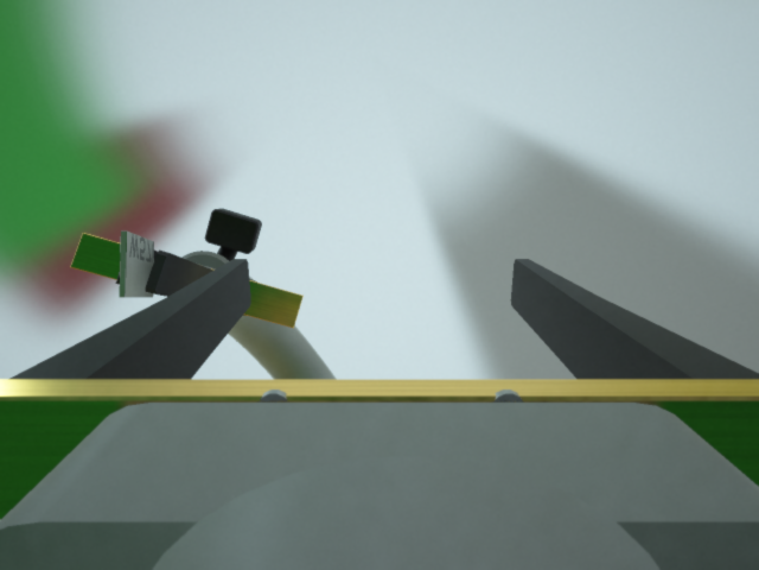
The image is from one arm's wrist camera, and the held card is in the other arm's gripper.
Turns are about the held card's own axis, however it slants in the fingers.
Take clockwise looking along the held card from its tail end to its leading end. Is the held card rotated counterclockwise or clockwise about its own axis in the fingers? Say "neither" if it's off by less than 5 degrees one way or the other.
clockwise
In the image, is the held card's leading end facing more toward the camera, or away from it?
toward
